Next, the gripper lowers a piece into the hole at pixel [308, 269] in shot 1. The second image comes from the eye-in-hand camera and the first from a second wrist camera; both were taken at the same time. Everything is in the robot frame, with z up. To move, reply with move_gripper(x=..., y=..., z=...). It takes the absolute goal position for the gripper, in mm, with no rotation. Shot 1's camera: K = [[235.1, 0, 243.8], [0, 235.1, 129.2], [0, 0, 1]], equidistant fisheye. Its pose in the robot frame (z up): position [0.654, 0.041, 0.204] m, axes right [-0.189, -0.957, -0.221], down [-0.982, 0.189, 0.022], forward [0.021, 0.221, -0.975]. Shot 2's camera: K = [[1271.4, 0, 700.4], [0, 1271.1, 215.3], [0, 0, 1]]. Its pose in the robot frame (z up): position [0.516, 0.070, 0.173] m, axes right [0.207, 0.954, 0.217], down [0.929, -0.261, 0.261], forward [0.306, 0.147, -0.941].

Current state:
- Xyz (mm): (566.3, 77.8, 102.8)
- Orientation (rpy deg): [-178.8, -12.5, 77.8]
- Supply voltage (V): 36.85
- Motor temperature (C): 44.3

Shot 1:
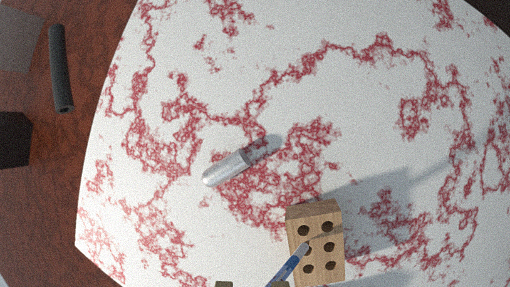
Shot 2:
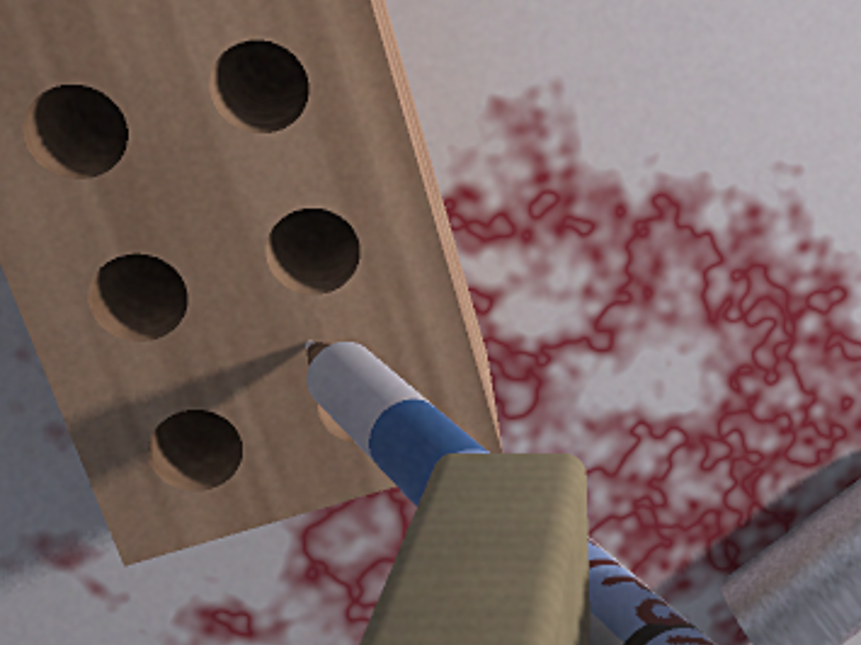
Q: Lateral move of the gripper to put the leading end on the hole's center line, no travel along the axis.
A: move_gripper(x=537.3, y=81.3, z=102.8)
